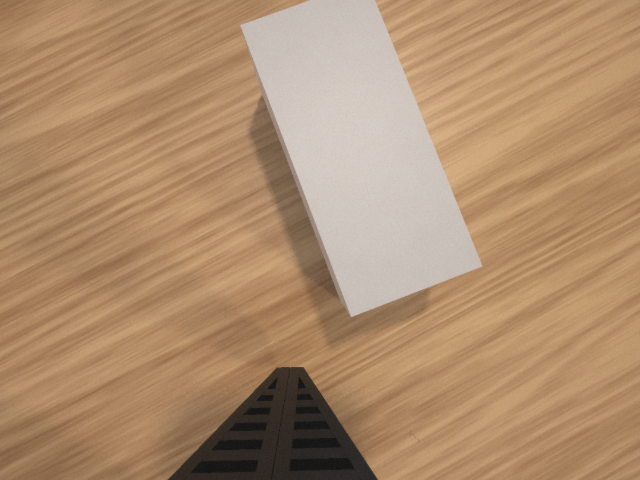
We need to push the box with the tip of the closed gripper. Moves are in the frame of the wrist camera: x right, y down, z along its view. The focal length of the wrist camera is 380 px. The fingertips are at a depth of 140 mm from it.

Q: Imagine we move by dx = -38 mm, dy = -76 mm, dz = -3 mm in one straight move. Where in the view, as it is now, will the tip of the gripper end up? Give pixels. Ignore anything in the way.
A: (184, 170)

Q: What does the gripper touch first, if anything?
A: Nothing

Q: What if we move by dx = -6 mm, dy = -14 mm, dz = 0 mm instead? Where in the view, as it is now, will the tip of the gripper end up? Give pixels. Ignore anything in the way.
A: (273, 340)

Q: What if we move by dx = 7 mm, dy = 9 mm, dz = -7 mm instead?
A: (309, 410)
